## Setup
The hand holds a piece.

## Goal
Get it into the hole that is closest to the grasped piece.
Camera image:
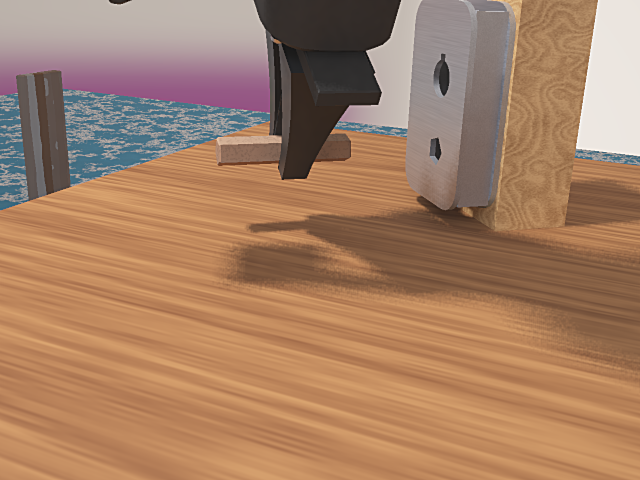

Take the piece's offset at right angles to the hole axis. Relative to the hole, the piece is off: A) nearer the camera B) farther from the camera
A
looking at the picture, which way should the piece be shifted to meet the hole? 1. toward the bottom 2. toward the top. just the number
1
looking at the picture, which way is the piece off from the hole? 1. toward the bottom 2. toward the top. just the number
2
